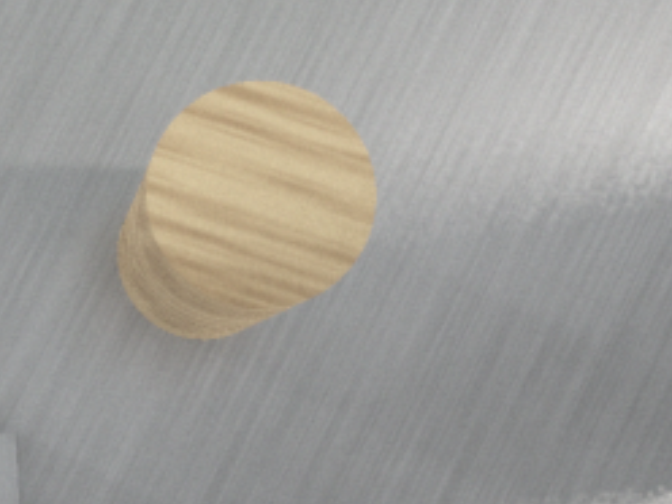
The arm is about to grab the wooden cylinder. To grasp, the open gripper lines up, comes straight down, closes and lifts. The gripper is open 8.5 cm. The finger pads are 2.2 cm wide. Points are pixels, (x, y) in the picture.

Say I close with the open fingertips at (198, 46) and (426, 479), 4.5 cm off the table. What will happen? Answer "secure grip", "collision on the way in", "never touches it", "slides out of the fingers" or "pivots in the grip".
secure grip
